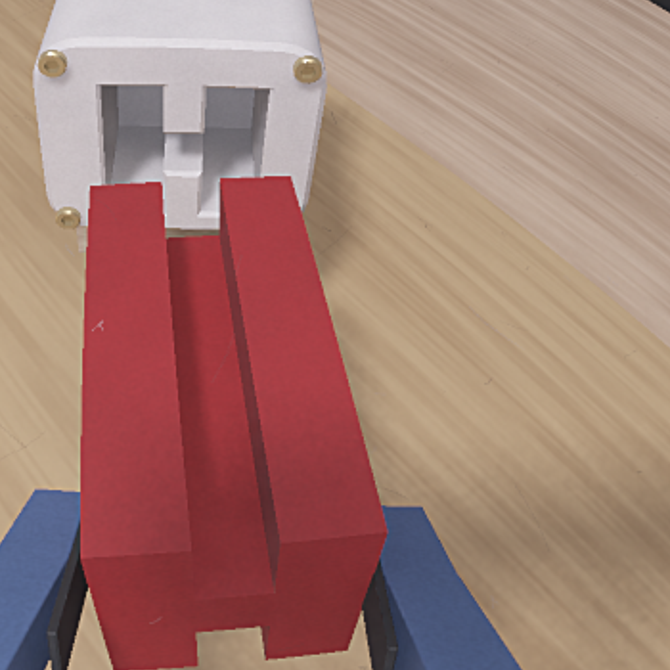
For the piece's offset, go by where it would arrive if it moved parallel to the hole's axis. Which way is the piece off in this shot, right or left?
It's off to the right.
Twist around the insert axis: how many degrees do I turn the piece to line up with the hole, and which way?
2°, clockwise
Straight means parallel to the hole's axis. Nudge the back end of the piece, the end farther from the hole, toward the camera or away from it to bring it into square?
Away from it
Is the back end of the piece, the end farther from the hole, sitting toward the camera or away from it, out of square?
Toward the camera
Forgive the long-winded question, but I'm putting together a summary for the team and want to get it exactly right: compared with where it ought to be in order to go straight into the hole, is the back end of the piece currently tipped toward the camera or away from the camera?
Toward
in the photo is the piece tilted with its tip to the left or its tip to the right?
left
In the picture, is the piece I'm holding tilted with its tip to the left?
Yes
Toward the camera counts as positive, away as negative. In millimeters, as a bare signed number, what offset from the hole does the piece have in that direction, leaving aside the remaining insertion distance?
6.6
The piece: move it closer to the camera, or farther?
Farther
